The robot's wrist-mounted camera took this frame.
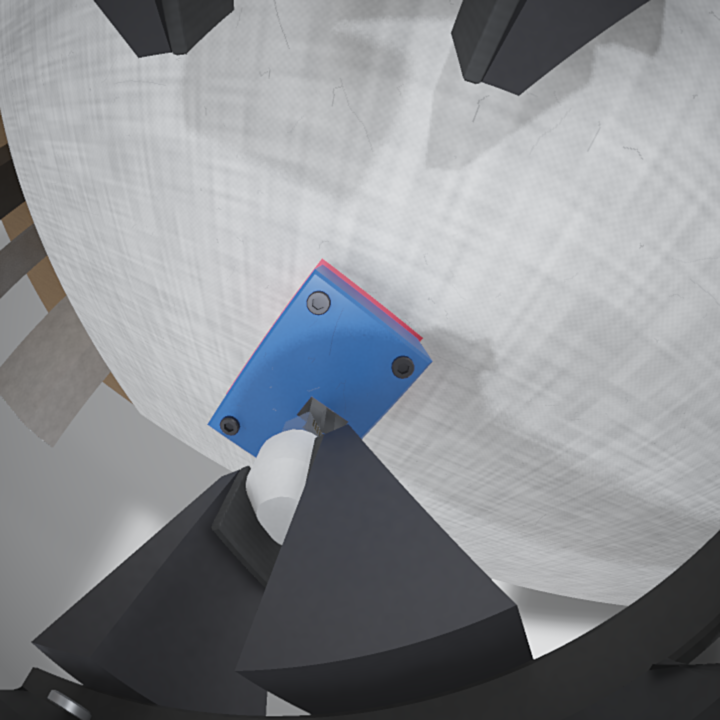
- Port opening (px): x=322, y=418
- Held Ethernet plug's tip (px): x=309, y=436
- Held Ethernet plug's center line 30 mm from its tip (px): x=290, y=515
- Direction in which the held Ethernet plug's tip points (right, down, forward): [-0.02, -0.24, 0.97]
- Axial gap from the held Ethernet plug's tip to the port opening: 6.4 mm
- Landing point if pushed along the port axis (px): x=312, y=423
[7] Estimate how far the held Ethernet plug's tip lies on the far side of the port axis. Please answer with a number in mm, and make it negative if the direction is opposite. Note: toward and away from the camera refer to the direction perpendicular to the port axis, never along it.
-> 2.0
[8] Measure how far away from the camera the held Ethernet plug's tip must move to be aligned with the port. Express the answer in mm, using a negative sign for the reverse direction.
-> -2.0
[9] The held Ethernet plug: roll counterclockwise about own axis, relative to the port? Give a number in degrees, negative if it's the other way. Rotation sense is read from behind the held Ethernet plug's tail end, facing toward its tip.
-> -26
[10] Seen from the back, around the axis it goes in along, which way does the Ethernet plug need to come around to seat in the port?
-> Counterclockwise
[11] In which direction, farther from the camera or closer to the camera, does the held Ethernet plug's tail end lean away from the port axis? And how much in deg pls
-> Closer, 5°
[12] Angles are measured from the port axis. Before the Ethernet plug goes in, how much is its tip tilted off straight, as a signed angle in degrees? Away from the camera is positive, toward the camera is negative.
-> +5°
